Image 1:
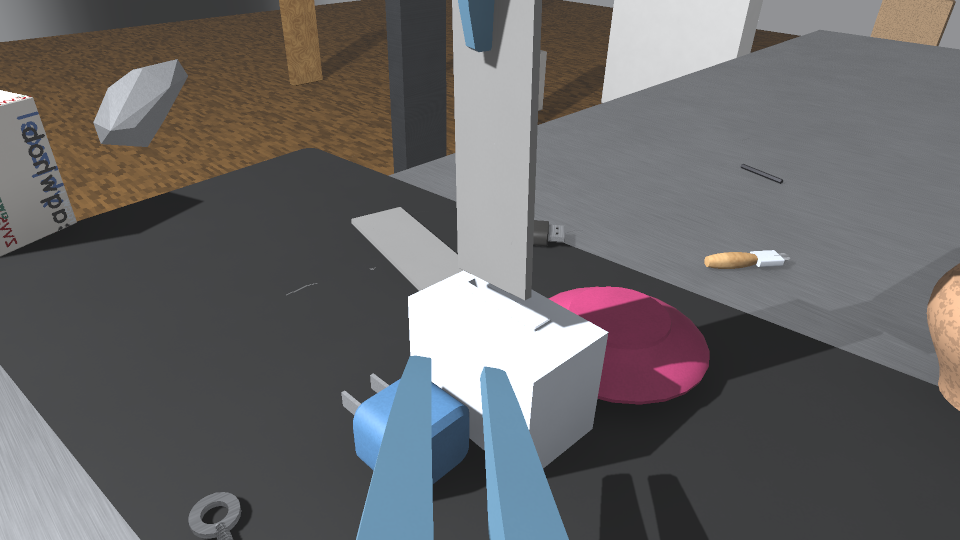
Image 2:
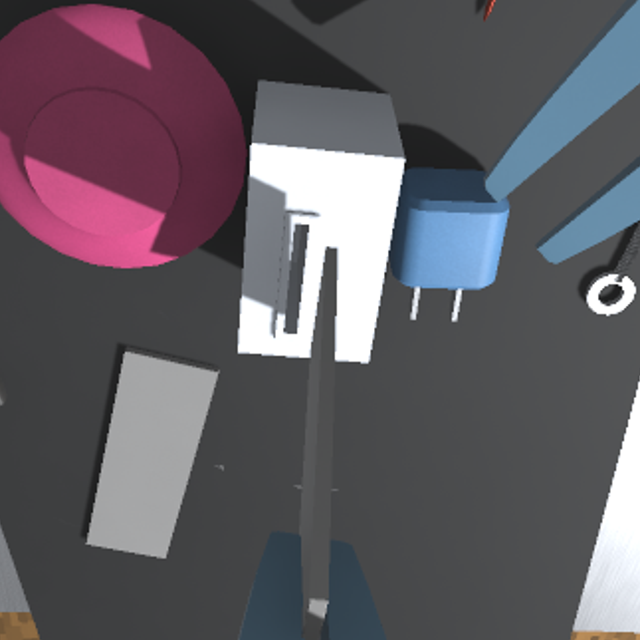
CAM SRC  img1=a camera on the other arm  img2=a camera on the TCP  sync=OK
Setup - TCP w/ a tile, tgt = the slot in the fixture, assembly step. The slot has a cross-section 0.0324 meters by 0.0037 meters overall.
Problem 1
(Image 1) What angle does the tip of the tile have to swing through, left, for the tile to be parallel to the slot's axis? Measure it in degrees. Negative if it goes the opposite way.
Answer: 2
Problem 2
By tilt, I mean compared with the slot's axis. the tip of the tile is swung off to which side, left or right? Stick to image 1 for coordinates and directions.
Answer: right
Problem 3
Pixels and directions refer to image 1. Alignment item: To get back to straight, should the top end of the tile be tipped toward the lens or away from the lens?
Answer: The top end should be tipped 5° toward the lens.
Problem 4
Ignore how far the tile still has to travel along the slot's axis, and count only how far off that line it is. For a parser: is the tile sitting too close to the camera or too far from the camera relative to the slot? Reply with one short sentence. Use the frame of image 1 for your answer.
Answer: It is too close to the camera.
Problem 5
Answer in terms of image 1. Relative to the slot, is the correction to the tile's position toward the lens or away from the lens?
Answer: Away from the lens
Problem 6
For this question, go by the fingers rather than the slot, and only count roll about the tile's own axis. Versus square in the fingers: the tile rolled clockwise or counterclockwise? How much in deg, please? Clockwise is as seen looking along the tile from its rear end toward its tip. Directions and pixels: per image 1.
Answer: 8° counterclockwise
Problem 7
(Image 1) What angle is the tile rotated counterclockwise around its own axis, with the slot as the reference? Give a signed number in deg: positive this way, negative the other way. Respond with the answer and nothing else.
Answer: -1
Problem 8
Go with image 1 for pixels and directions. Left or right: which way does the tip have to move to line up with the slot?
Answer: Right
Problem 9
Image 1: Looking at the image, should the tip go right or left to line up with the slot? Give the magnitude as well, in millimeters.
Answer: 3.8 mm right
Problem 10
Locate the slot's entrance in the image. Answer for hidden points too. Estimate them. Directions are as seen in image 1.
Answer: (503, 298)
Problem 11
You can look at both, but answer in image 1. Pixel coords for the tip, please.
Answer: (492, 282)
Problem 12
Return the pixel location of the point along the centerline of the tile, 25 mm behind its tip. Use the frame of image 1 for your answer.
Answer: (493, 211)
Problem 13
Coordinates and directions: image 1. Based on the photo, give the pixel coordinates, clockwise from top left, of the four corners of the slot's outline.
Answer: (467, 281), (475, 278), (541, 317), (534, 321)
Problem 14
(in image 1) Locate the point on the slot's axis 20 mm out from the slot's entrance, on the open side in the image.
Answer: (505, 249)
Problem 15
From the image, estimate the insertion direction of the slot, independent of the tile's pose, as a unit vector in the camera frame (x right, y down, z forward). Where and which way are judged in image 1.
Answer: [-0.01, 0.86, 0.52]
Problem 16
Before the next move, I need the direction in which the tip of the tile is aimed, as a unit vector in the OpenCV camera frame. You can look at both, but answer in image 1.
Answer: [0.01, 0.90, 0.44]
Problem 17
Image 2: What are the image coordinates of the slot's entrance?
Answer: (295, 281)
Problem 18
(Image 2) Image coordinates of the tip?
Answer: (323, 301)
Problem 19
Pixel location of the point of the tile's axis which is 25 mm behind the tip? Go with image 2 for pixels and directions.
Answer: (320, 367)
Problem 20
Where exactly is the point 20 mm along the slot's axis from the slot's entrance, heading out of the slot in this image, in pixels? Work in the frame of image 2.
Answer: (295, 324)
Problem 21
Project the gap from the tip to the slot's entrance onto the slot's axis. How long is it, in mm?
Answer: 10.4 mm
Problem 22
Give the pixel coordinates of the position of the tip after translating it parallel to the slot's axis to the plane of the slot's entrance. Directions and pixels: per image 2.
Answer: (322, 279)
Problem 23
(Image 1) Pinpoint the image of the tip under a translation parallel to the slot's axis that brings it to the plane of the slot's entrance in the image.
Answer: (491, 308)
